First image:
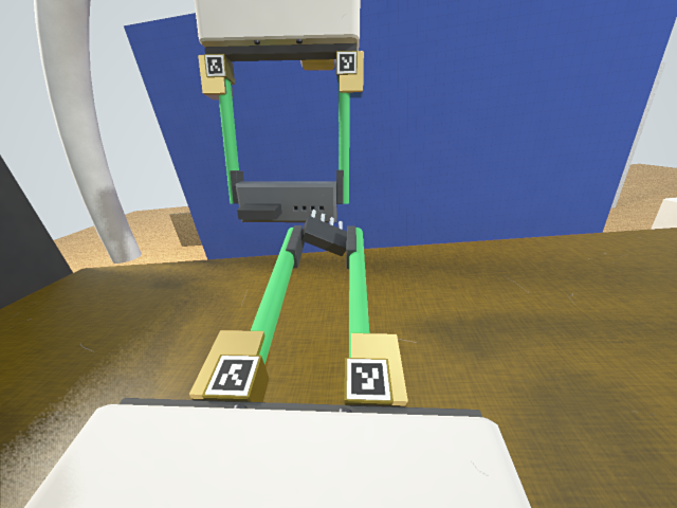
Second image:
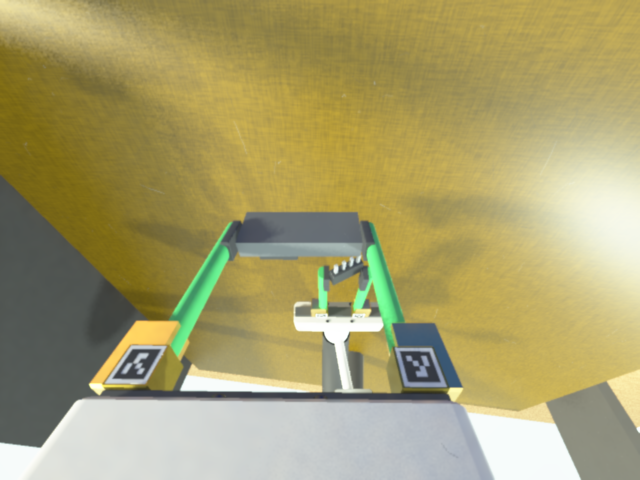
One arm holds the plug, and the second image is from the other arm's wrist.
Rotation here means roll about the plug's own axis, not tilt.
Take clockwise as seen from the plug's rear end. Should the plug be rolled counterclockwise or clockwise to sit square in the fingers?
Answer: Counterclockwise
